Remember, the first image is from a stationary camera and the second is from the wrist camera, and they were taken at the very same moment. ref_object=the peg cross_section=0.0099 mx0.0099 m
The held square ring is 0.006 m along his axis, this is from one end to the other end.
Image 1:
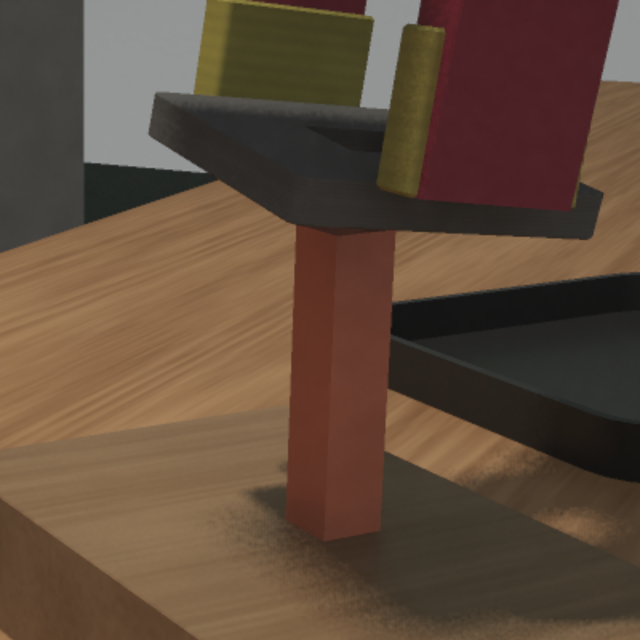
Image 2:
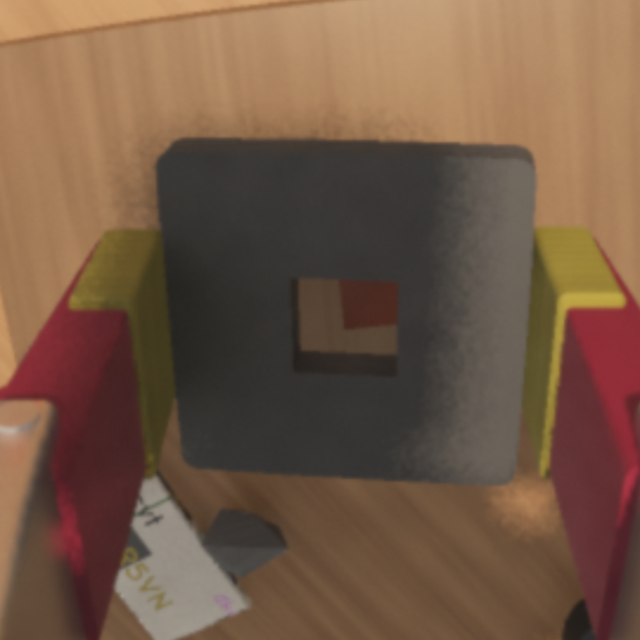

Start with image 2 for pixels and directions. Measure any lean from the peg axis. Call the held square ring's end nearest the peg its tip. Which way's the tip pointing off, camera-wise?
Toward the camera.
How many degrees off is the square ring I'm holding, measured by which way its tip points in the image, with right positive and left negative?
7°
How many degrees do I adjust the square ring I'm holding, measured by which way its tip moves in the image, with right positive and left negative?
-7°
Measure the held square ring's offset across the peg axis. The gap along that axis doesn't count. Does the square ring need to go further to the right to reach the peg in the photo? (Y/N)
Y
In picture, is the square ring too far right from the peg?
No
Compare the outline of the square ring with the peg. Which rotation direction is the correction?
Counterclockwise
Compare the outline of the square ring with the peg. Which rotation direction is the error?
Clockwise
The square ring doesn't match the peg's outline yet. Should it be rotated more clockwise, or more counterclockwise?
It should be rotated more counterclockwise.
